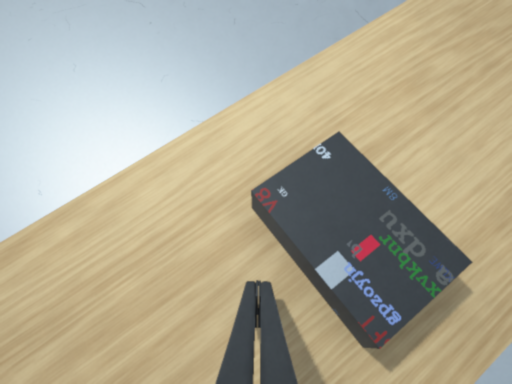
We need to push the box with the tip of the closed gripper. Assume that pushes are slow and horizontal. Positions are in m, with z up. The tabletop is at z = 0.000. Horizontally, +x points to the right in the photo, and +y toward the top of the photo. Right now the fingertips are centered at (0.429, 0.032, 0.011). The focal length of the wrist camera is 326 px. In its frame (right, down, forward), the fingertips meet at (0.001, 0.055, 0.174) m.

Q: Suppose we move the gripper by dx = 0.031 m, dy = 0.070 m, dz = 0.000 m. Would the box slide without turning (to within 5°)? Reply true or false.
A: false
